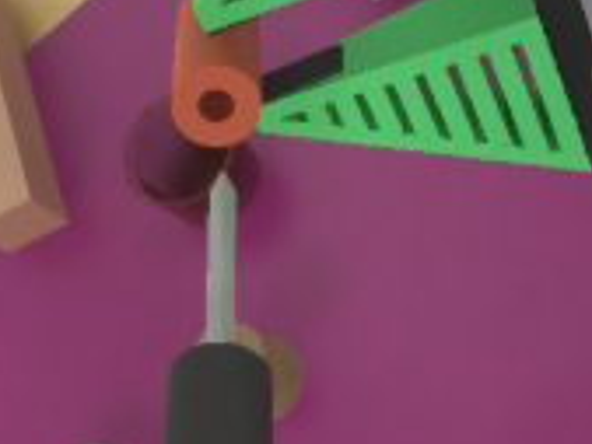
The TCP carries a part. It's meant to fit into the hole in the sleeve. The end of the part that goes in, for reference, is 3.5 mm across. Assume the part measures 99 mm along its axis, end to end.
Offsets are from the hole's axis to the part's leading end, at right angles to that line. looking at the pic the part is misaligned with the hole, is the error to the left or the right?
to the right
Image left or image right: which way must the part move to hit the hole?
Image left
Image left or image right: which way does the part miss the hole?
Image right
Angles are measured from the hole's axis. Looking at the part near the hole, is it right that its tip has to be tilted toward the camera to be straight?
No
